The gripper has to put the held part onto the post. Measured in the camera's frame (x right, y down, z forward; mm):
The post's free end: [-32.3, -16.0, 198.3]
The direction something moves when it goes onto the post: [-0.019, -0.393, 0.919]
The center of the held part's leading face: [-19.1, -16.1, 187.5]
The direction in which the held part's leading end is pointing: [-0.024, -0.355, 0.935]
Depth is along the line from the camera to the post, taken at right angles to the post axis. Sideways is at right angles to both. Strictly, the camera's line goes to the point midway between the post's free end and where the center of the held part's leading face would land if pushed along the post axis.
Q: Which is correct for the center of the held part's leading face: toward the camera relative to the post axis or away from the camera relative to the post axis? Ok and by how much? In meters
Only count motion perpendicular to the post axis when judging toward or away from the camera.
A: 0.0085 m toward

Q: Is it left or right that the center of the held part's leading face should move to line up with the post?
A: left

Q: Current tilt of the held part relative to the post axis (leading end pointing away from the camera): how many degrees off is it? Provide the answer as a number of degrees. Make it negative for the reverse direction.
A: 2
